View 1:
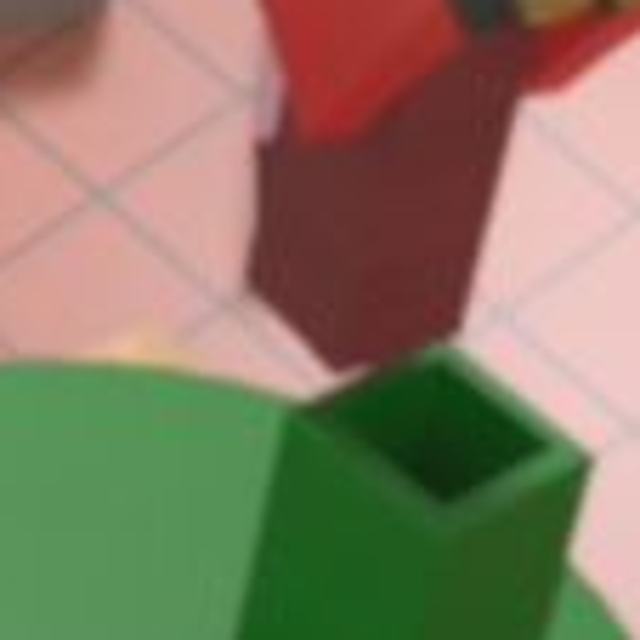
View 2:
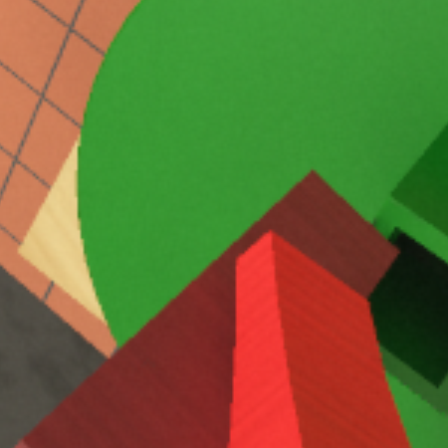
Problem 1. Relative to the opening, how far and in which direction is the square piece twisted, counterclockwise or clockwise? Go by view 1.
It's twisted 8.8° clockwise.
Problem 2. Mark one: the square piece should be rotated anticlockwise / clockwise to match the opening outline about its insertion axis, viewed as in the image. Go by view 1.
anticlockwise
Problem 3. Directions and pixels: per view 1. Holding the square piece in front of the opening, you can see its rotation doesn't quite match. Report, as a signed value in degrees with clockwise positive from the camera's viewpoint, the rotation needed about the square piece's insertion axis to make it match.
-8.8 degrees
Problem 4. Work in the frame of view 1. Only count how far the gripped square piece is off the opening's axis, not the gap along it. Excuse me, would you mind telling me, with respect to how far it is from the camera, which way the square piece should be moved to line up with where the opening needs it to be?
Nearer the camera
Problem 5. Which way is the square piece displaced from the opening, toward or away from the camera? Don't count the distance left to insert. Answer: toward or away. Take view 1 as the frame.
away
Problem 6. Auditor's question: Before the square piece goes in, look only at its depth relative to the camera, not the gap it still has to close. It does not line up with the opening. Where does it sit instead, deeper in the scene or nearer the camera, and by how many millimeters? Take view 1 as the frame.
Deeper in the scene, 8.6 mm
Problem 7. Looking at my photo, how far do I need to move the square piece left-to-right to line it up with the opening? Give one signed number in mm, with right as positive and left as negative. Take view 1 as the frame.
+10.7 mm
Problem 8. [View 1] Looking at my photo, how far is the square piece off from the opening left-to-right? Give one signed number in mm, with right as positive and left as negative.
-10.7 mm
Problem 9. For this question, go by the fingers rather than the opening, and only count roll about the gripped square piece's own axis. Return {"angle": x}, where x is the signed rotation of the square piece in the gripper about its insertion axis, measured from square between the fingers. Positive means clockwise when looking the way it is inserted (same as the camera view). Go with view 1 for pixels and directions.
{"angle": -7.4}
